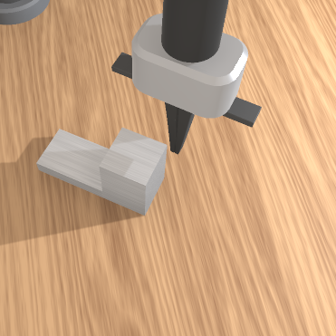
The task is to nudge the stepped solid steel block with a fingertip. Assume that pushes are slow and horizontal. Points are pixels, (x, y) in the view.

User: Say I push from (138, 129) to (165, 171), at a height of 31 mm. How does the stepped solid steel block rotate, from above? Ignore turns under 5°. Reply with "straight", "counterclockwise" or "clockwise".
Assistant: clockwise
